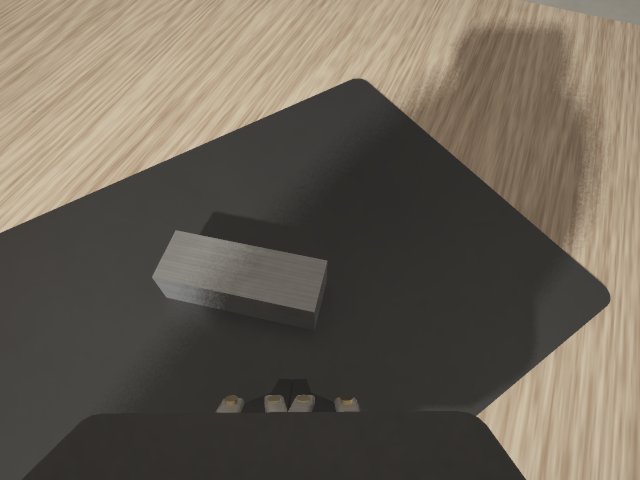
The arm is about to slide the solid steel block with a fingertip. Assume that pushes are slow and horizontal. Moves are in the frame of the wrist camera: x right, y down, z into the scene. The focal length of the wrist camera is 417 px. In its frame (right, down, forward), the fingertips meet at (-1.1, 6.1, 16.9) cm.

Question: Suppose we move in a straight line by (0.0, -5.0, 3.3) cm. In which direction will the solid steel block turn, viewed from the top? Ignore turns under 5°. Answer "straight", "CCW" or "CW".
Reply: CCW

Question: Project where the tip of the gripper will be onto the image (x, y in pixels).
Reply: (296, 262)

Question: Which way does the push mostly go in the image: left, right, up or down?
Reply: up
